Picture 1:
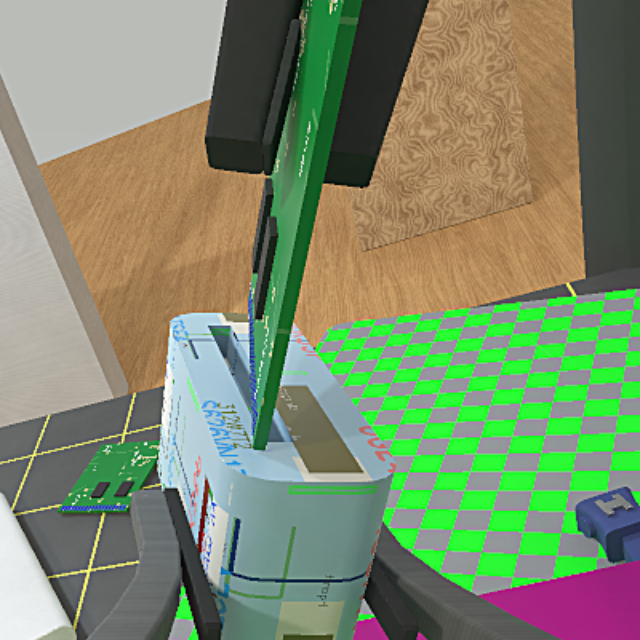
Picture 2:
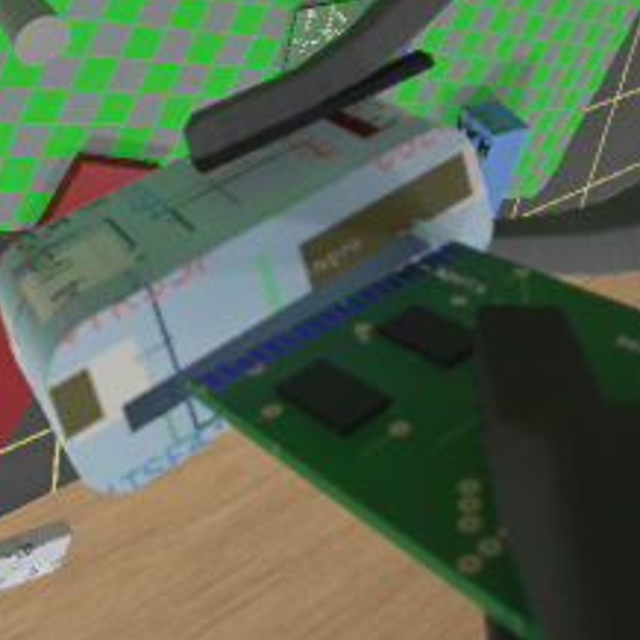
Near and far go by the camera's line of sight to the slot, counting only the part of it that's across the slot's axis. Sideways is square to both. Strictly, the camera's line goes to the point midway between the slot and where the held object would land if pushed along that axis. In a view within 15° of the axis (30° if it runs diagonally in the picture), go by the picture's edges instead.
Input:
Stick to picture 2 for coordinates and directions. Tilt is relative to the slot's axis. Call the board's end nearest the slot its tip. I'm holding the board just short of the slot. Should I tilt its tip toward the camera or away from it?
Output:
Away from the camera.
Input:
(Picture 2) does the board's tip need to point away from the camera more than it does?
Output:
yes
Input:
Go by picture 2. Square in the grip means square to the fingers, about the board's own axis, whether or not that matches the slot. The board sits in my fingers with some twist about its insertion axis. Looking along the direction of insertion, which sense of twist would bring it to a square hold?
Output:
Clockwise
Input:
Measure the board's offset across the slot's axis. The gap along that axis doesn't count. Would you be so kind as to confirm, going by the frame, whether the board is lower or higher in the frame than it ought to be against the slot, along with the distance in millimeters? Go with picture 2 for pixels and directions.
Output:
Higher, 4.0 mm
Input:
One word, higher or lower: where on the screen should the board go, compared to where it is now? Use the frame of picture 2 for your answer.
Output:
lower
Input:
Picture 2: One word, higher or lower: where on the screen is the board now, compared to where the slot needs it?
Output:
higher
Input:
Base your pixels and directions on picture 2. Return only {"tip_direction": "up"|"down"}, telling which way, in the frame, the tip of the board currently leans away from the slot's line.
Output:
{"tip_direction": "down"}
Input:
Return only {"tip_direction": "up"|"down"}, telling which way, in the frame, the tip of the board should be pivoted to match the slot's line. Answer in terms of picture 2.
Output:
{"tip_direction": "up"}
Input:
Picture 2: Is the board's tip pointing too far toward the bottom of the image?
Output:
Yes
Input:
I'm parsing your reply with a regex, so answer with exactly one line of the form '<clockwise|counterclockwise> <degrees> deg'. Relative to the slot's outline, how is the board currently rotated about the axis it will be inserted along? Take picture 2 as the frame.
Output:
clockwise 10 deg
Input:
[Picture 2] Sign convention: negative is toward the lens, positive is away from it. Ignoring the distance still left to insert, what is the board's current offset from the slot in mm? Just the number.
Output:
1.9
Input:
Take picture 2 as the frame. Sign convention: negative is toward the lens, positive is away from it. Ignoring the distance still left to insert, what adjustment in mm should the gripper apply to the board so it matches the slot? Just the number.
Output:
-1.9
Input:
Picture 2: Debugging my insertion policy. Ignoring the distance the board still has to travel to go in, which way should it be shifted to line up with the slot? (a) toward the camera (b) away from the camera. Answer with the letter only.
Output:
a
